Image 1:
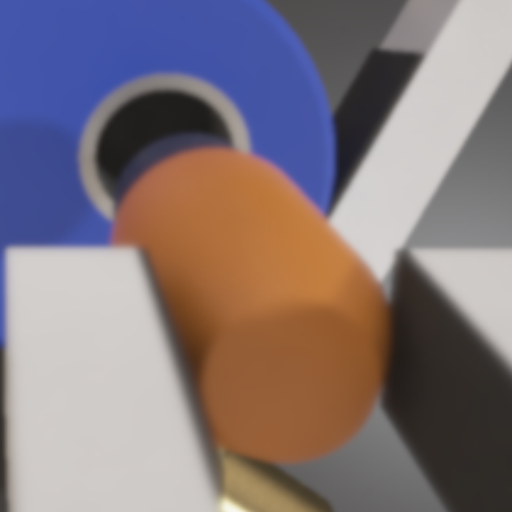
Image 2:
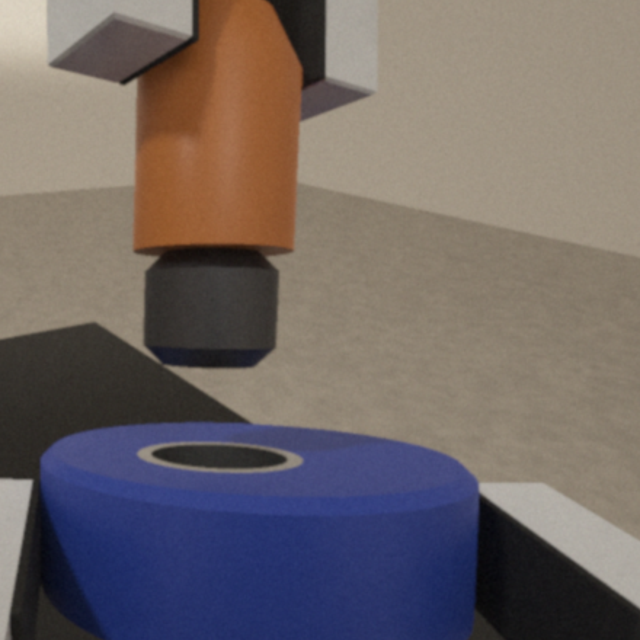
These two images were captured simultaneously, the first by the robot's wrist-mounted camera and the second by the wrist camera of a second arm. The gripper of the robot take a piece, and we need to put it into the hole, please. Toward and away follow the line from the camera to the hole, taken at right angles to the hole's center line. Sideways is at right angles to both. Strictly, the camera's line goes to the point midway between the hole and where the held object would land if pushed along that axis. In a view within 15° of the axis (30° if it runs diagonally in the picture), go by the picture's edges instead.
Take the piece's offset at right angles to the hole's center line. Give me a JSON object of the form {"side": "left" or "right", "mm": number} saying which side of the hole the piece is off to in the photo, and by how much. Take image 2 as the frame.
{"side": "left", "mm": 1.5}
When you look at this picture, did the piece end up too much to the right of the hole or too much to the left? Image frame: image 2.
left
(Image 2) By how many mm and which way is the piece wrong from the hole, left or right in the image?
1.5 mm left
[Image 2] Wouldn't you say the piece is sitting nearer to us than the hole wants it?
No
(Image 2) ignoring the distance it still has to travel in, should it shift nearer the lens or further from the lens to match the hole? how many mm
nearer the lens, 0.8 mm
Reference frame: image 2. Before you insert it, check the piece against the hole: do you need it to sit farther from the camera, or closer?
Closer
